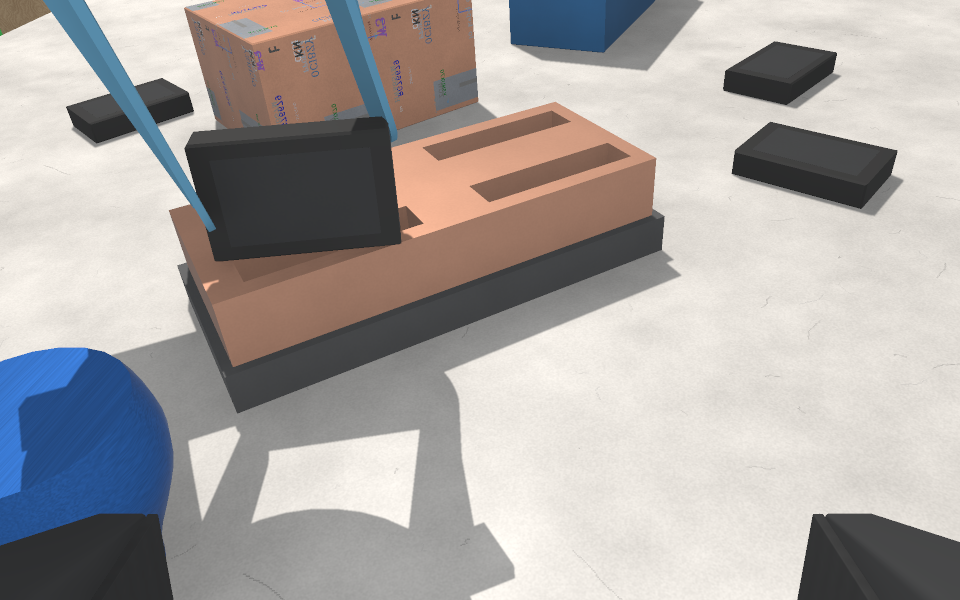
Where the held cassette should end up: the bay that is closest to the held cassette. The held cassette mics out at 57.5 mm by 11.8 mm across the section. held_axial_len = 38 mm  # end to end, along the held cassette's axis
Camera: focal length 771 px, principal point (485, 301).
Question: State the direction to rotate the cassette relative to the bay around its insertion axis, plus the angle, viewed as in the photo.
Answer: counterclockwise, 22°
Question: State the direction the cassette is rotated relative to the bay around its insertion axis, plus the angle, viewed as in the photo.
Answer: clockwise, 22°
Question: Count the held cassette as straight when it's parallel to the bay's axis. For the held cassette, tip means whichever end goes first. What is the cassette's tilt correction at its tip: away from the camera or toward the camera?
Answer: The tip needs 2° away from the camera.
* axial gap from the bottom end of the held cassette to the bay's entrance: 1.1 mm
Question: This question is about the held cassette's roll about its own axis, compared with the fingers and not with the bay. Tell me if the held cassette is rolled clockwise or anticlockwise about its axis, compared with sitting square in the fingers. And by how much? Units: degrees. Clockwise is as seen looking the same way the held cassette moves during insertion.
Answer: 21° clockwise
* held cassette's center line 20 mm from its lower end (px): (299, 187)
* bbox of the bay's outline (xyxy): [231, 205, 423, 282]
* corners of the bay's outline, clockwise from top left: (231, 260), (405, 205), (423, 223), (243, 282)
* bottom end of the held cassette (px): (310, 245)
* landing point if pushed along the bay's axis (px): (311, 247)
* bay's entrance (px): (330, 241)
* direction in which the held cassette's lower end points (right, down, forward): [0.04, 0.83, 0.55]
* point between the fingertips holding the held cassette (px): (302, 180)
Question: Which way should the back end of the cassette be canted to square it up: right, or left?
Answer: It should be canted left.
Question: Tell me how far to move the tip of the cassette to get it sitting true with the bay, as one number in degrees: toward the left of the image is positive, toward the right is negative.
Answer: -2°
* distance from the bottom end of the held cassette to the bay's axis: 6.4 mm
